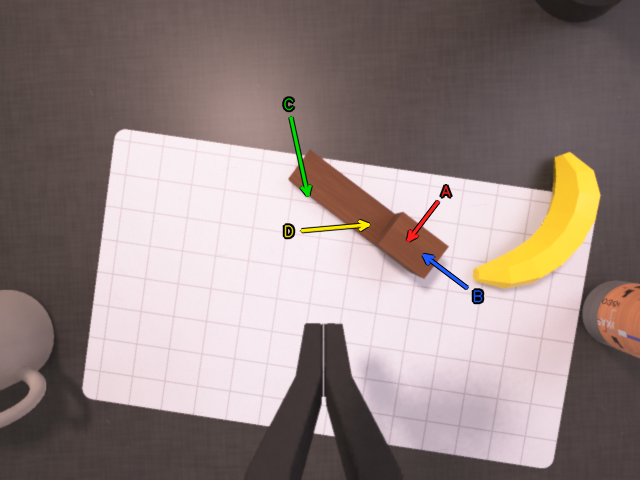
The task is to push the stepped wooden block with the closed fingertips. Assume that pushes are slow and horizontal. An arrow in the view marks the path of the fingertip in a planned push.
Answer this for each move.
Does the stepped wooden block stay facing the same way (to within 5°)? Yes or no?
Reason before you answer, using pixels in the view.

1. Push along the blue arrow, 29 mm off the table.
Center of mass: (380, 225)
Path: (466, 287) to (424, 255)
The line of the push goes through the center of mass.
That leaves almost no lever to turn it.
Answer: Yes
